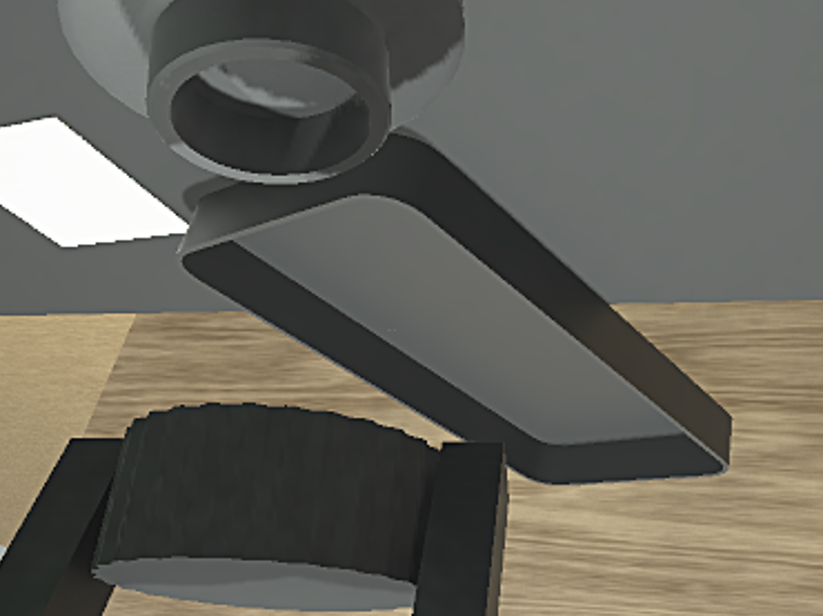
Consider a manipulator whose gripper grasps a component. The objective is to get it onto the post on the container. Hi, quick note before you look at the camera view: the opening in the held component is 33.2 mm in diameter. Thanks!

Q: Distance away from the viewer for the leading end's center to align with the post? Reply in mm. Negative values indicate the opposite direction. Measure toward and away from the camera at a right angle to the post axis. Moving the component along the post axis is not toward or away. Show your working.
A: Leading end at (292, 454), post at (273, 122)
Gap along the axis ≈ 45.0 mm
Pushed straight on, it lands at (291, 151)
Its miss has a component of 28.1 px away from the viewer
Scale that way ≈ 4.21 px/mm
Offset = 28.1 / 4.21 = 6.7 mm
So: -6.7
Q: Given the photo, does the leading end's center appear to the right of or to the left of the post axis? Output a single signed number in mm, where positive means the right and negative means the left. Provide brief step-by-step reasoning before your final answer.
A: Leading end at (292, 454), post at (273, 122)
Gap along the axis ≈ 45.0 mm
Pushed straight on, it lands at (291, 151)
Its miss has a component of 17.6 px to the right
Scale that way ≈ 7.48 px/mm
Offset = 17.6 / 7.48 = 2.4 mm
So: 2.4
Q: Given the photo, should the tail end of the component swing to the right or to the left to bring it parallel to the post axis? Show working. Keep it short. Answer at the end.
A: Leading end at (292, 454)
10 mm back along its center line: (278, 536)
If it were straight, that would be at (293, 536)
The difference has a component of 14.3 px to the left
At about 8.89 px/mm, that's 14.3 / 8.89 = 1.6 mm
Its tail end leans asin(1.6 / 10) = 9° that way, so its leading end points to the right
So: Right
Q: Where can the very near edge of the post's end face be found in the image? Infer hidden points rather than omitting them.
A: (272, 47)
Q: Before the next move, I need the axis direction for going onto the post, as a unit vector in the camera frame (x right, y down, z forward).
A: [-0.14, -0.89, 0.44]
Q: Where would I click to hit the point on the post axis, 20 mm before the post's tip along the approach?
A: (272, 249)
